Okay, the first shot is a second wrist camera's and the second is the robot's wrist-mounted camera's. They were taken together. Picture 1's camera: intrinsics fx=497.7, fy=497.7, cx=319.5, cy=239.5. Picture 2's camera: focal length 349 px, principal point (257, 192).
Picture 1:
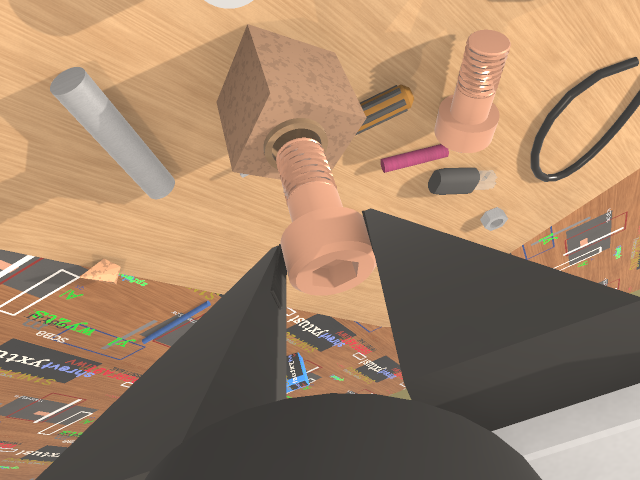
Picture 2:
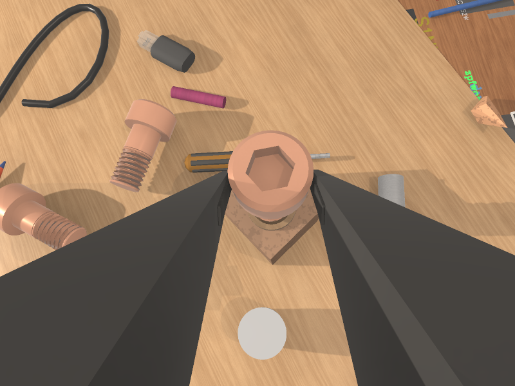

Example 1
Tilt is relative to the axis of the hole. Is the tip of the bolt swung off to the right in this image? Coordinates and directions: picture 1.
Yes.

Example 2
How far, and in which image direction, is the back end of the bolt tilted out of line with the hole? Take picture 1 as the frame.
2° to the left
